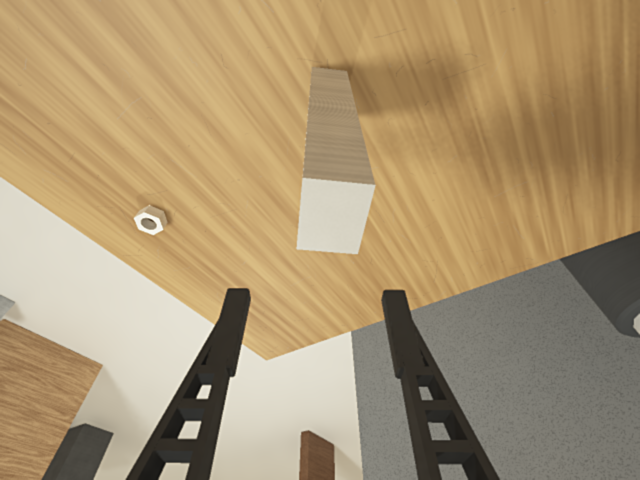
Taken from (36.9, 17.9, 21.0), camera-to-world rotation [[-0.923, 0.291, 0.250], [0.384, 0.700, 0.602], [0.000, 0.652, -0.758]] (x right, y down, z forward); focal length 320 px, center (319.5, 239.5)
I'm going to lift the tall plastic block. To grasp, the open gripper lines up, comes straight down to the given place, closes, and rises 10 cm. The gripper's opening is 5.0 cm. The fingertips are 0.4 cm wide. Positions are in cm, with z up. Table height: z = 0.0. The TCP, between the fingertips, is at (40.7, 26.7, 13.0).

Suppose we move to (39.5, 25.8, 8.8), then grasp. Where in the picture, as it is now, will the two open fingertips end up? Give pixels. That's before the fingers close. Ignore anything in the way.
(280, 202) and (389, 204)

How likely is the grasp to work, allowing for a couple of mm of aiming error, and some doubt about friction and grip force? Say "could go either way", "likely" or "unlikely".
unlikely
